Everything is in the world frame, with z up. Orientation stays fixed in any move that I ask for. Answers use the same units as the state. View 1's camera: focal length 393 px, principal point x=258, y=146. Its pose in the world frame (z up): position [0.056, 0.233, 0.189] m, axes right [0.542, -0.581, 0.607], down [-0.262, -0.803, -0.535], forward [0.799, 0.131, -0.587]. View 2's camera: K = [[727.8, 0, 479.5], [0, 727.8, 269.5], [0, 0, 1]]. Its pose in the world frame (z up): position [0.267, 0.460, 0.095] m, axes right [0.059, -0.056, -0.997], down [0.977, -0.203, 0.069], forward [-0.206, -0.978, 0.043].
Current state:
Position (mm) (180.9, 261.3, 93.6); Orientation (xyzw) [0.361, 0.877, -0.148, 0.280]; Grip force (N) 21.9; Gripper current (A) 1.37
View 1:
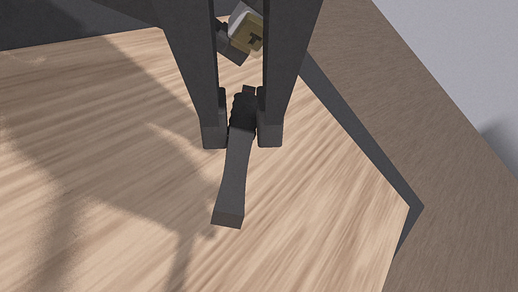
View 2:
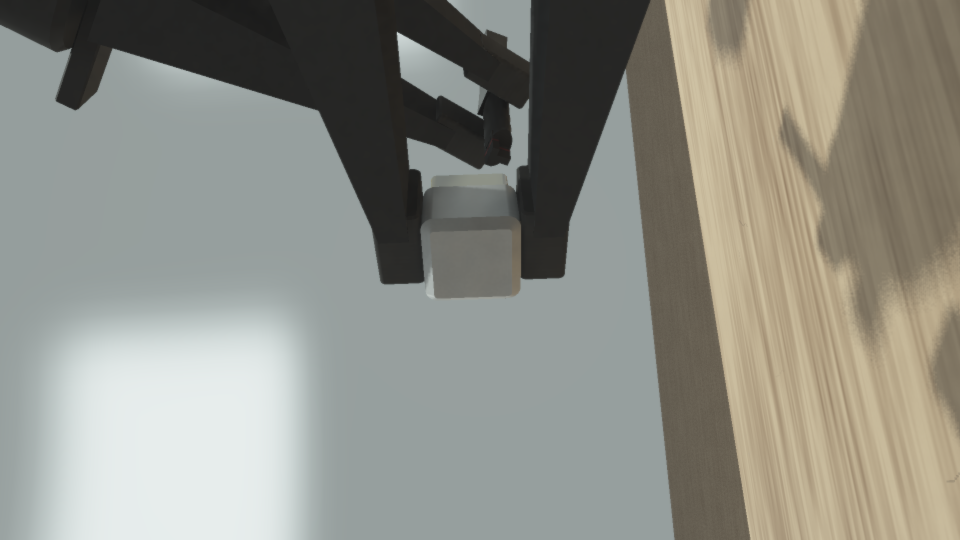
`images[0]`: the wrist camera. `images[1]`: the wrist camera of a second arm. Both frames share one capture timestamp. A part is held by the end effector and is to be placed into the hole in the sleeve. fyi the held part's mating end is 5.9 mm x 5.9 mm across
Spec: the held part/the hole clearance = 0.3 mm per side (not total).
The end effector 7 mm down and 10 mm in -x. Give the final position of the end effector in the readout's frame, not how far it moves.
(170.9, 261.3, 86.6)
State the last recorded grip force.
21.9 N
